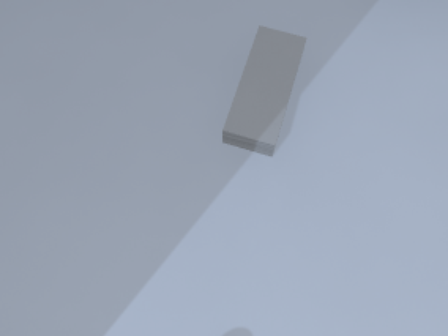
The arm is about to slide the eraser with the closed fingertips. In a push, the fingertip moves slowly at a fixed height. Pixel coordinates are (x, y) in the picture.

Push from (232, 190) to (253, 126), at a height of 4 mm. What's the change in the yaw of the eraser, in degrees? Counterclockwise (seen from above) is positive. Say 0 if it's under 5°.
0
